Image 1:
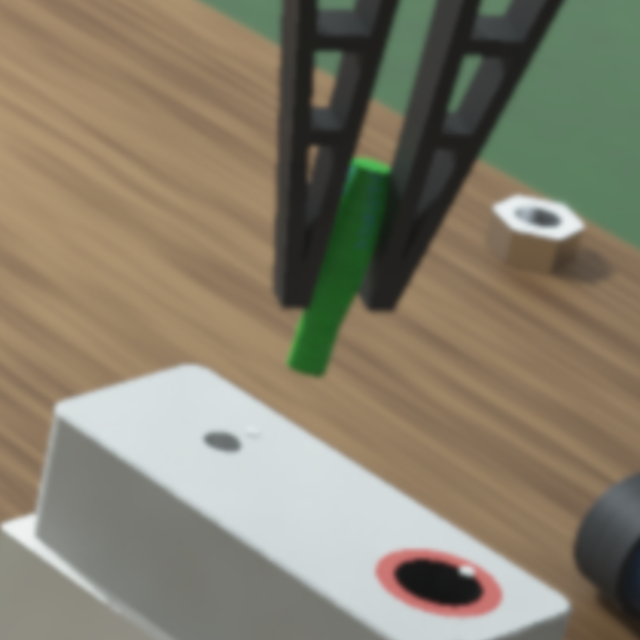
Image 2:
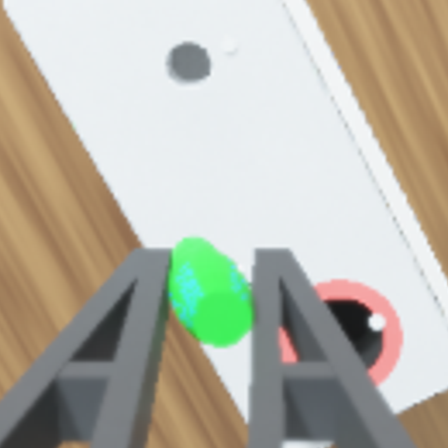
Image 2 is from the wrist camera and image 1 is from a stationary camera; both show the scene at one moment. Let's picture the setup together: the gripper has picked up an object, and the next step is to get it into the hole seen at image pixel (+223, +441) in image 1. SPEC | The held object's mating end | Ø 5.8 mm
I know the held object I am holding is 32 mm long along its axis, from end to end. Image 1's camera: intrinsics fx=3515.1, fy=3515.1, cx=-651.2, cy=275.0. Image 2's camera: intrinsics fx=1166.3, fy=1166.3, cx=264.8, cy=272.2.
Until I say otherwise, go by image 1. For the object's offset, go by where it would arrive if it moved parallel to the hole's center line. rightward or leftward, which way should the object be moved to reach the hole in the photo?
leftward

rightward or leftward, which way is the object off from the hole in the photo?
rightward

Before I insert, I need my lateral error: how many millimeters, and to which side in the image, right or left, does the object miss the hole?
9.3 mm, right

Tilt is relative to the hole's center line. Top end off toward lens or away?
away

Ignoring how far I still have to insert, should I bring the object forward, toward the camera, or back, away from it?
I should bring it back.

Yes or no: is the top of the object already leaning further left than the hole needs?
no

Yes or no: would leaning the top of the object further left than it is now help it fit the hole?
yes

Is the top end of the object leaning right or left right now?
Right
